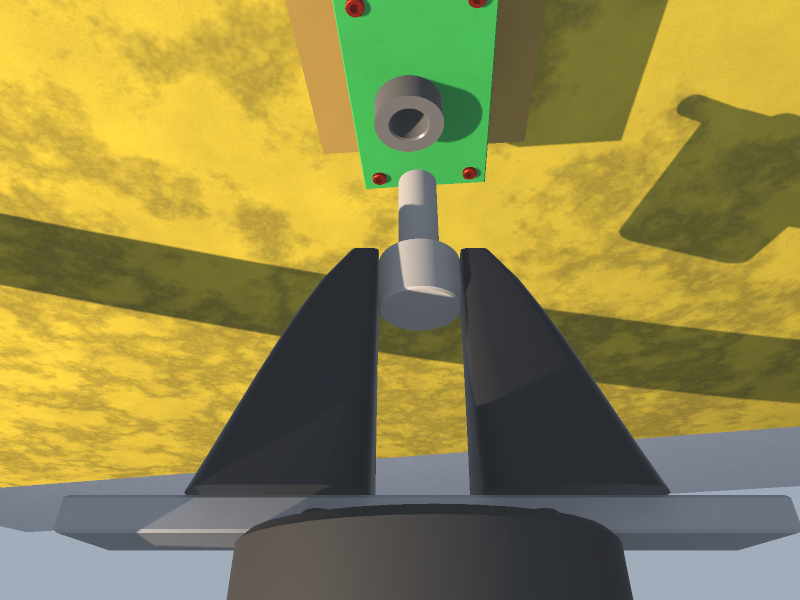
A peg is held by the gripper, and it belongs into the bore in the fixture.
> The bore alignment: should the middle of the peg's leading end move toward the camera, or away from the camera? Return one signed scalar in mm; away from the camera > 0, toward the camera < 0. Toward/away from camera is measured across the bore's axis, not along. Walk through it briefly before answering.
Tip at [417, 183], bore at [409, 125]
Gap along the axis ≈ 23.6 mm
Pushed straight in, it lands at [415, 122]
Its miss has a component of 2.1 px toward the camera
Scale that way ≈ 2.79 px/mm
Offset = 2.1 / 2.79 = 0.8 mm
Answer: 0.8
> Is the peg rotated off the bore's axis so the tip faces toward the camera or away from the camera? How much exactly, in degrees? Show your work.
Tip at [417, 183]
30 mm back along its center line: [419, 277]
If it were straight, that would be at [421, 276]
The difference has a component of 0.5 px away from the camera
At about 2.43 px/mm, that's 0.5 / 2.43 = 0.2 mm
Its back end leans asin(0.2 / 30) = 0° that way
Answer: 0 deg
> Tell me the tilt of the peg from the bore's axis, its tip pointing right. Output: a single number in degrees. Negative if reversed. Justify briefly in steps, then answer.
Tip at [417, 183]
30 mm back along its center line: [419, 277]
If it were straight, that would be at [421, 276]
The difference has a component of 1.5 px left
At about 4.27 px/mm, that's 1.5 / 4.27 = 0.4 mm
Its back end leans asin(0.4 / 30) = 1° that way, so its tip points right
Answer: 1
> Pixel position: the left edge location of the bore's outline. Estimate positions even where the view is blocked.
[390, 126]
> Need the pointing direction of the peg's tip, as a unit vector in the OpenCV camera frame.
[0.00, -0.84, 0.54]
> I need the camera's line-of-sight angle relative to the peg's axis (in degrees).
46 deg
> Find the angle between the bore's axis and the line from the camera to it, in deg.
40 deg
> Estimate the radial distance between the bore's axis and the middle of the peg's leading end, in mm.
1.9 mm
